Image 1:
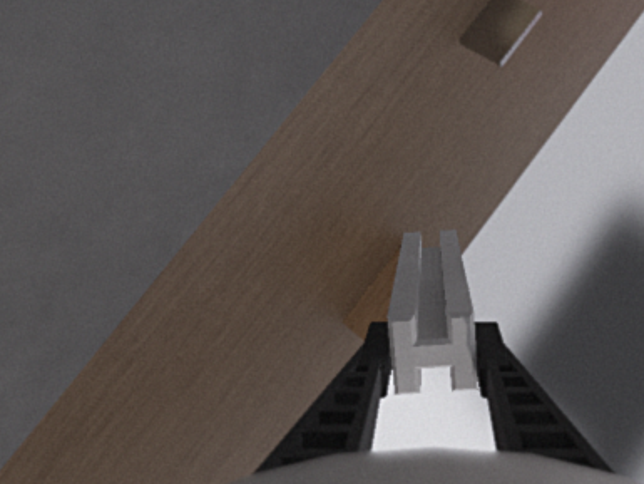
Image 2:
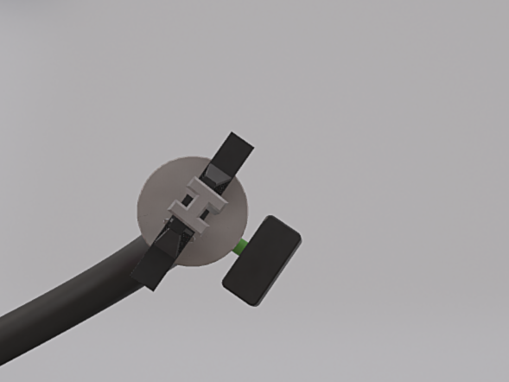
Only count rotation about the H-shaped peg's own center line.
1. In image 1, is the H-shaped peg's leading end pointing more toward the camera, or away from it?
away
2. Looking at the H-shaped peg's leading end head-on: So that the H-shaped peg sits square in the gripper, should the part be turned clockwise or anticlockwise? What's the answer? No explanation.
anticlockwise
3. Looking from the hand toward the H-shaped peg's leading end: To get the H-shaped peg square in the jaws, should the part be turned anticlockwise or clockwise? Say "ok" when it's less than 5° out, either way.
ok
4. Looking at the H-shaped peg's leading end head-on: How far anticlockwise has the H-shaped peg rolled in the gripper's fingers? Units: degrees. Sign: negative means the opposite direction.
-4
